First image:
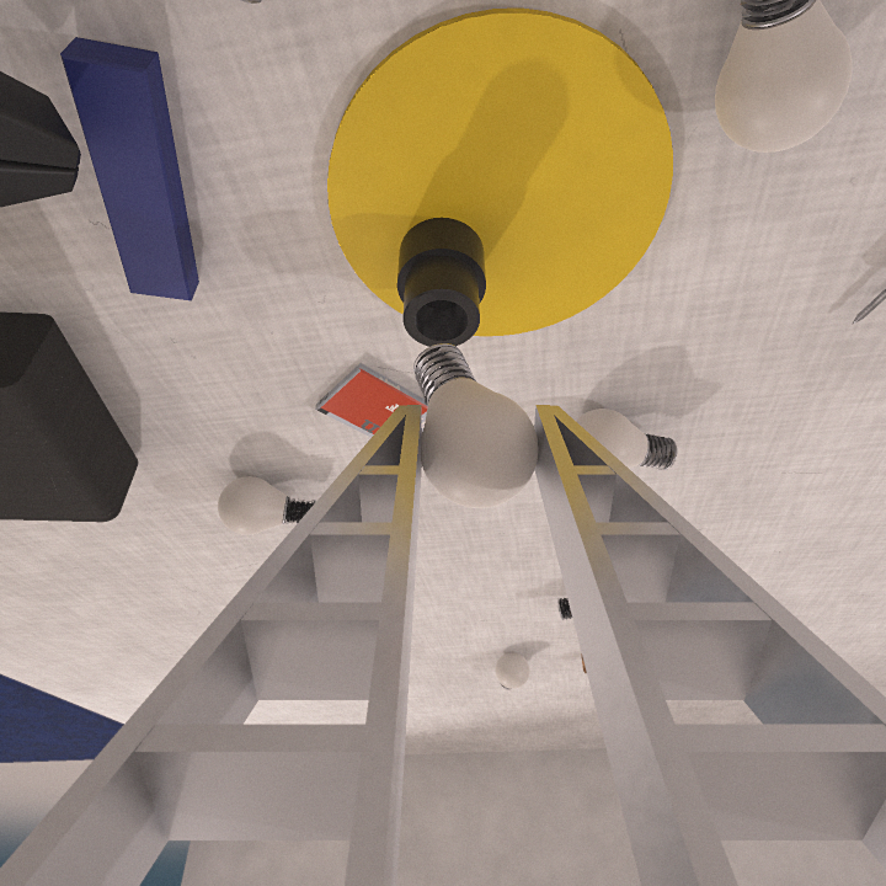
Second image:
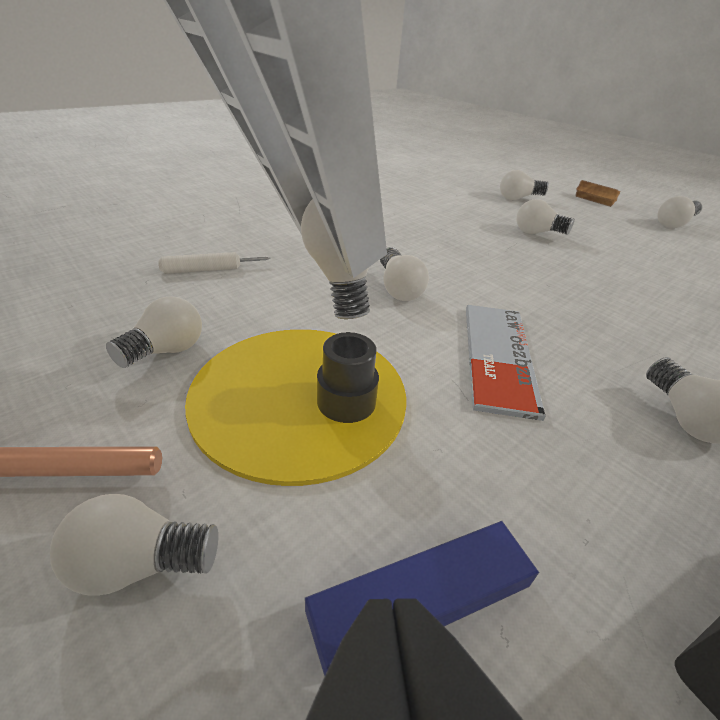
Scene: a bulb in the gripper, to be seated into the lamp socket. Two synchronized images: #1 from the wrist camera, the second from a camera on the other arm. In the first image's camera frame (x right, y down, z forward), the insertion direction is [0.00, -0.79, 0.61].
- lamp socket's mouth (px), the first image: x=441, y=321
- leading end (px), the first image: x=437, y=362
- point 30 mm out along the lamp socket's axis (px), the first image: x=441, y=416
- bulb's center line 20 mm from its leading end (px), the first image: x=467, y=426
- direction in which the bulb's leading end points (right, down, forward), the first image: [-0.32, -0.74, 0.59]
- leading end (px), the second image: x=352, y=313
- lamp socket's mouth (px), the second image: x=349, y=347
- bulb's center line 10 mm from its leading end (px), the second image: x=348, y=283
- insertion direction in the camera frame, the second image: [-0.06, 0.77, 0.63]
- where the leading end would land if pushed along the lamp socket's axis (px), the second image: x=350, y=348
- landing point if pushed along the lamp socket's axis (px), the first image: x=437, y=319
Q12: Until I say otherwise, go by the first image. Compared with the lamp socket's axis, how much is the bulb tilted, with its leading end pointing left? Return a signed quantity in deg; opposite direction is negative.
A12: 19
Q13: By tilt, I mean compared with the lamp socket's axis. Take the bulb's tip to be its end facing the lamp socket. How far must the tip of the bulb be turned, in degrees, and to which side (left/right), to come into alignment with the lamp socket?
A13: 19 degrees, right
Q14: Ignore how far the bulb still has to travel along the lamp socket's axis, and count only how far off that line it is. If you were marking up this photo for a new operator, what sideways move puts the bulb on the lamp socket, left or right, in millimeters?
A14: Right, 1.0 mm
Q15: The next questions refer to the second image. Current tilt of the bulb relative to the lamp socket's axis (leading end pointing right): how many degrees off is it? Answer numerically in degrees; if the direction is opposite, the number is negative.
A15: 11
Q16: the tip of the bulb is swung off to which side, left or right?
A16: right
